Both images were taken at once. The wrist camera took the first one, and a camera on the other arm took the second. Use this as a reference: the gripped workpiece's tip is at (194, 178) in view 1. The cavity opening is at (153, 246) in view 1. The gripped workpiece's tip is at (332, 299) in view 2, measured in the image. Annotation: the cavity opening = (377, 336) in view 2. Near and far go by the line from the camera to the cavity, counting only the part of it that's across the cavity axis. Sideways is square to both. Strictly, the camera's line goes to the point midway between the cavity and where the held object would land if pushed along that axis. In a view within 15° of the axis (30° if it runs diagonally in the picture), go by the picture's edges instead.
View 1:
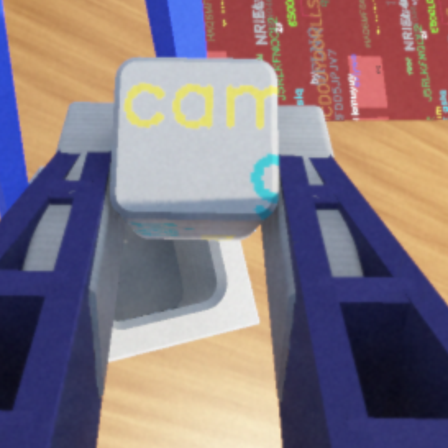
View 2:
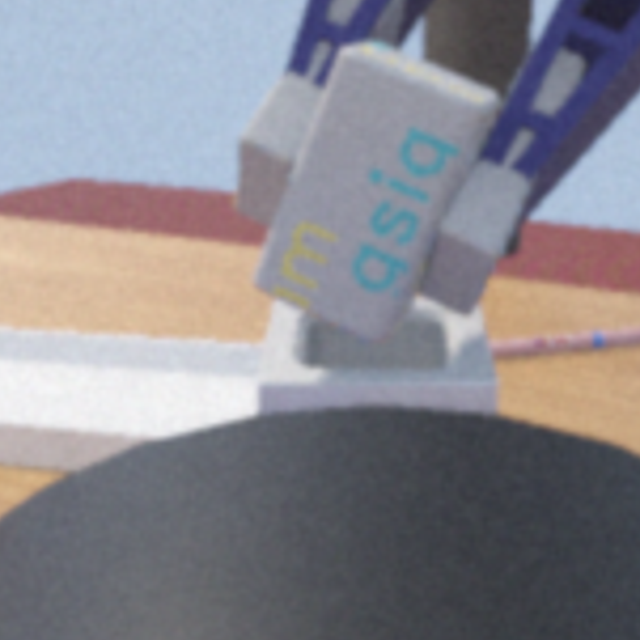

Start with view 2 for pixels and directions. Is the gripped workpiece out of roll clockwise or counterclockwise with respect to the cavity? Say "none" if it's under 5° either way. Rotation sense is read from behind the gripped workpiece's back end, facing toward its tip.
Clockwise
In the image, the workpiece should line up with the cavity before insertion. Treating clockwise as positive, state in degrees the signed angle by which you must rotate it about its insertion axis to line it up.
-13.6°
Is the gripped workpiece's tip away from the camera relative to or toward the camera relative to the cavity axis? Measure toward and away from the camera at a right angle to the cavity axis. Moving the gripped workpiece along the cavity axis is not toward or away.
Toward
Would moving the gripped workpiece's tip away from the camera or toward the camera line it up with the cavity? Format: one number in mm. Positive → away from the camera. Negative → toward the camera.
8.1
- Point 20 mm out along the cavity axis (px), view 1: (200, 224)
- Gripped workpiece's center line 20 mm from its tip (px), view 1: (194, 154)
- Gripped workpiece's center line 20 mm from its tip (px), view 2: (391, 156)
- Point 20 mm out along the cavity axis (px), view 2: (377, 194)
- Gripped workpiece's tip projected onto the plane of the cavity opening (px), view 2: (333, 360)
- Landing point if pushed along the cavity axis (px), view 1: (175, 190)
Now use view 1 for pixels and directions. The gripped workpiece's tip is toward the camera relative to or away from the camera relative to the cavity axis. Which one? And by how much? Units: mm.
7.9 mm away
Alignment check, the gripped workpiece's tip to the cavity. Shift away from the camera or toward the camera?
Toward
